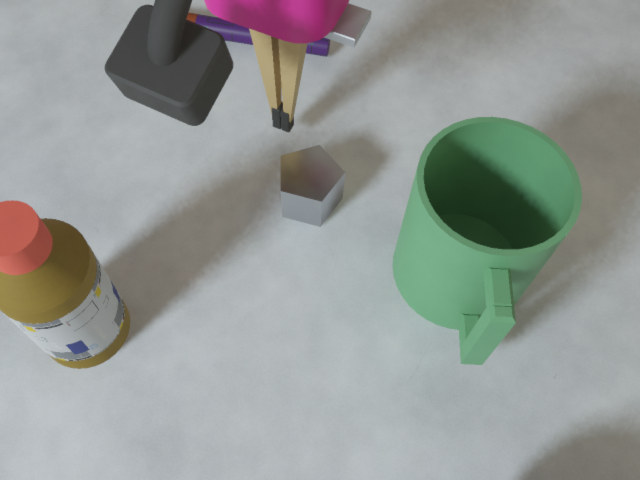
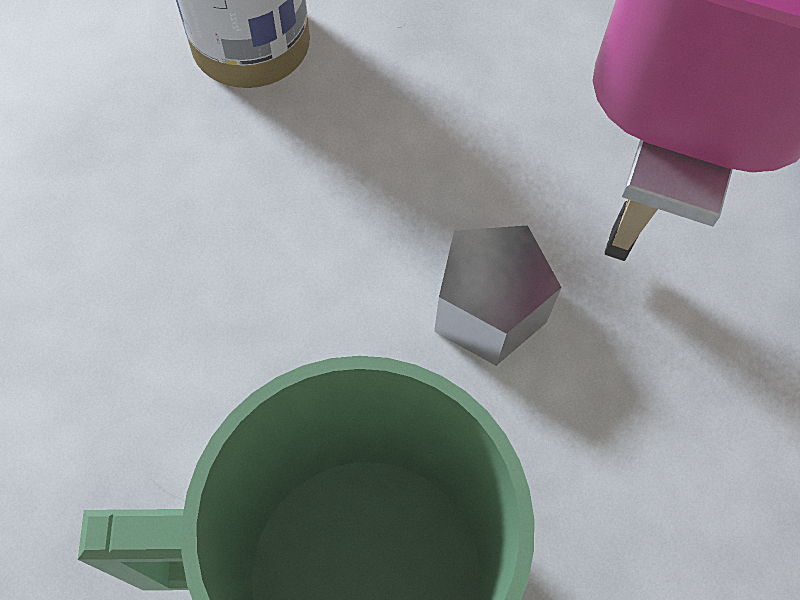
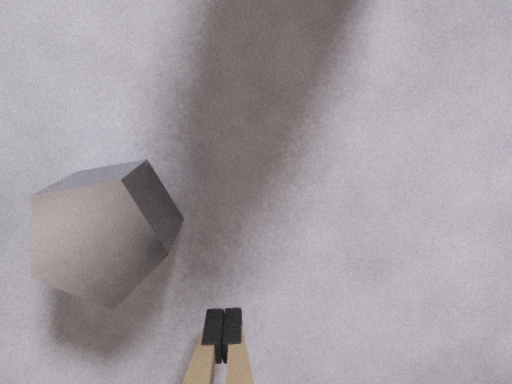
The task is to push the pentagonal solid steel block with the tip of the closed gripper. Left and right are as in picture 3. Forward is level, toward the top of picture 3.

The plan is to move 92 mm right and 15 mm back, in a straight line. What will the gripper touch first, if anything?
Nothing

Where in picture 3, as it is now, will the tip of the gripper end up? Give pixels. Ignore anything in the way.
(465, 347)
